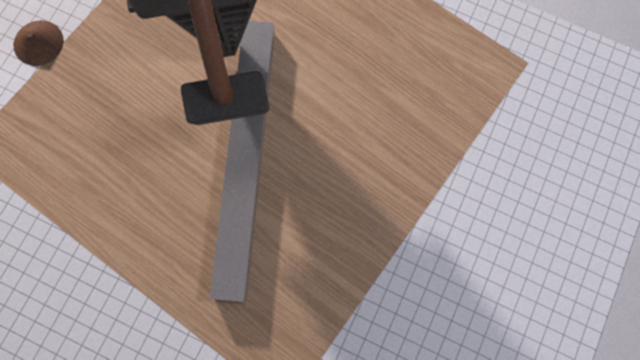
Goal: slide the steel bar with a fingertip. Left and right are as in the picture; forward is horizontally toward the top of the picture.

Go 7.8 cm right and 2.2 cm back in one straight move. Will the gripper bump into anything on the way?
Yes
